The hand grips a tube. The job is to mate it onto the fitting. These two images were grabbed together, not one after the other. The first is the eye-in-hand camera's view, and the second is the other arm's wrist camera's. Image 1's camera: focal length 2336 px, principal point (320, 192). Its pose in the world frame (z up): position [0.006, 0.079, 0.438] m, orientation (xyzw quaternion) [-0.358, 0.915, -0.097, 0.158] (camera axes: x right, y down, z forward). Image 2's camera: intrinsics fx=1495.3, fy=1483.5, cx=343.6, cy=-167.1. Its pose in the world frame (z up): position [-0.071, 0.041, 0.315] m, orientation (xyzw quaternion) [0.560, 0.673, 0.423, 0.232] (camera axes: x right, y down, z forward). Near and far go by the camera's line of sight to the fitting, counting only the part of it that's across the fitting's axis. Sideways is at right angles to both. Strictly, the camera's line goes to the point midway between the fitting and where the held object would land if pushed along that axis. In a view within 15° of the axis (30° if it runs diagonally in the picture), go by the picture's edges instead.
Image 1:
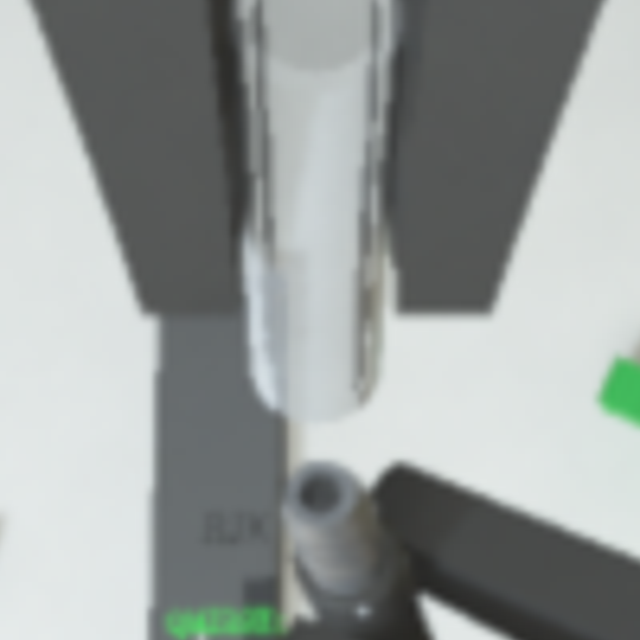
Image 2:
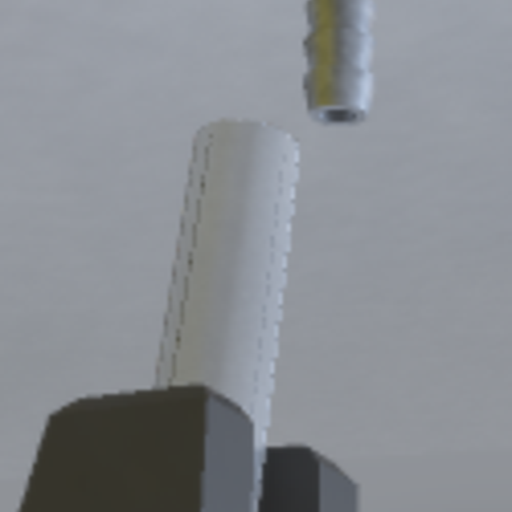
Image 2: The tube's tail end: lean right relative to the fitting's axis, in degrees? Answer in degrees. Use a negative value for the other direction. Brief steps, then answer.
Leading end at (247, 142)
20 mm back along its center line: (219, 342)
If it were straight, that would be at (236, 351)
The difference has a component of 16.3 px left
At about 11.09 px/mm, that's 16.3 / 11.09 = 1.5 mm
Its tail end leans asin(1.5 / 20) = 4° that way, so its leading end points right
Answer: -4

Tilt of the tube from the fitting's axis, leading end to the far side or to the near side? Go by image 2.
far side

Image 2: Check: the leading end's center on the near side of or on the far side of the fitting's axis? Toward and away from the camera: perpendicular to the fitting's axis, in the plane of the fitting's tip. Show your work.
Image 2: leading end at (247, 142), fitting at (338, 115)
Image 1: leading end at (317, 364), fitting at (320, 493)
Let g be the gap along the axis, d the offset away from image 2's camera, and s the offset to the right in image 2
s ≈ -8.7 mm
In image 2 it looks 2.8 mm out along the axis: 0.93 g + 0.37 d + 0.01 s = 2.8
In image 1 it looks 9.5 mm out along the axis: 0.36 g + 0.76 d - 0.54 s = 9.5
Solving: g = 0.7 mm, d = 6.0 mm
Answer: far side
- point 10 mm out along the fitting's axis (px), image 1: (302, 448)
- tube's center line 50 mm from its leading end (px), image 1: (317, 51)
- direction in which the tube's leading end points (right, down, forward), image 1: [0.00, 0.45, 0.89]
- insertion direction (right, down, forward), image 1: [0.14, 0.45, 0.88]
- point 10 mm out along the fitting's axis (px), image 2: (336, 218)
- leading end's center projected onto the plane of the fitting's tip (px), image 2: (247, 135)
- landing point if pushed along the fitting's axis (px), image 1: (318, 368)

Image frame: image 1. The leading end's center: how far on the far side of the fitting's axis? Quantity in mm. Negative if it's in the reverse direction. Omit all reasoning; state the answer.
9.9

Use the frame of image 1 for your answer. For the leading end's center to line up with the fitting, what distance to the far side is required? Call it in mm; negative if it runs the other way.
-9.9
